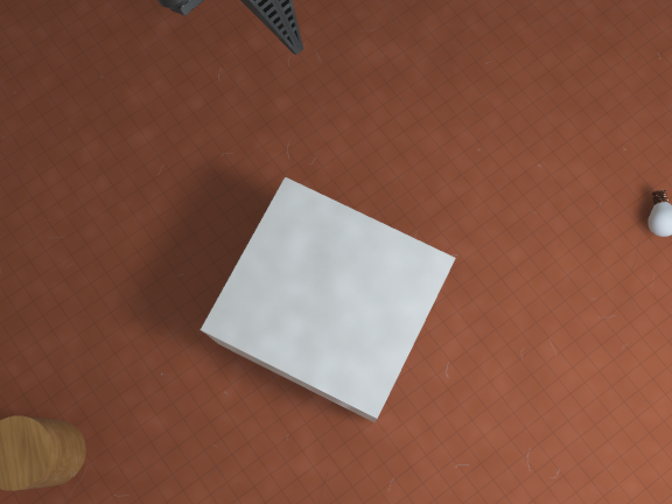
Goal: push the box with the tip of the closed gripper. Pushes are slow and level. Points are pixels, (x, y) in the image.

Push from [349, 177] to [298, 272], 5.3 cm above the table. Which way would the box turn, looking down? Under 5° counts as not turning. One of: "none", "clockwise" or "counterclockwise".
counterclockwise
